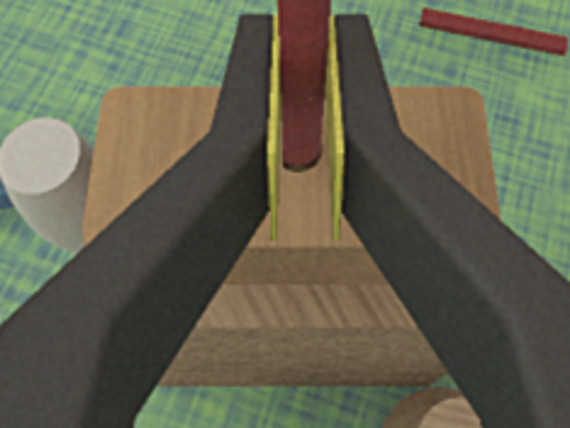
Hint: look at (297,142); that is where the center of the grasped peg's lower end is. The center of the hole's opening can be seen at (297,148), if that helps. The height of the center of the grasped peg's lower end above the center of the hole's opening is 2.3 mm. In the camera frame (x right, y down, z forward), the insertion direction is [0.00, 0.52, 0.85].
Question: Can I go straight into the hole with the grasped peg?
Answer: Yes. It's lined up and straight, so push it straight in.
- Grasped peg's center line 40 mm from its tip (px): (297,34)
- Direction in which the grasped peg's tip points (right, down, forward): [0.00, 0.52, 0.85]
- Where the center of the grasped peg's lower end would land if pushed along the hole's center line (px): (297,146)
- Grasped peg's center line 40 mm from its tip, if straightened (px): (297,34)
